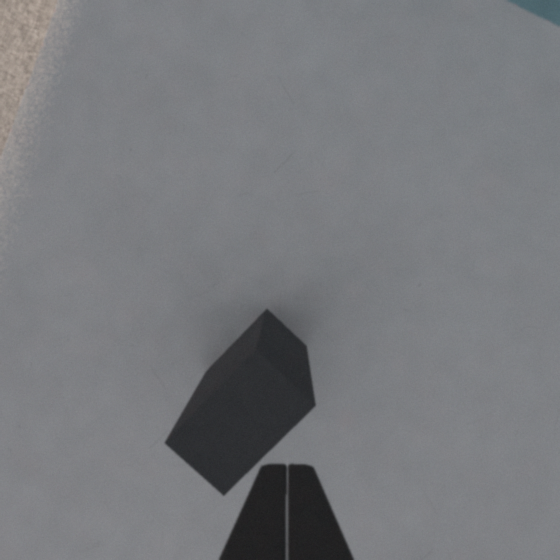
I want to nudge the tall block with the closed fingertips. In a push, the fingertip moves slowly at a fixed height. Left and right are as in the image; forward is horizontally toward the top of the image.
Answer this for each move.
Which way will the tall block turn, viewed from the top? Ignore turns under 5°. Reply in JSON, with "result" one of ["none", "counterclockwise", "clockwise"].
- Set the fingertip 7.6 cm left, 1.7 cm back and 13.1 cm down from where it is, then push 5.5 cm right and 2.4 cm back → {"result": "counterclockwise"}
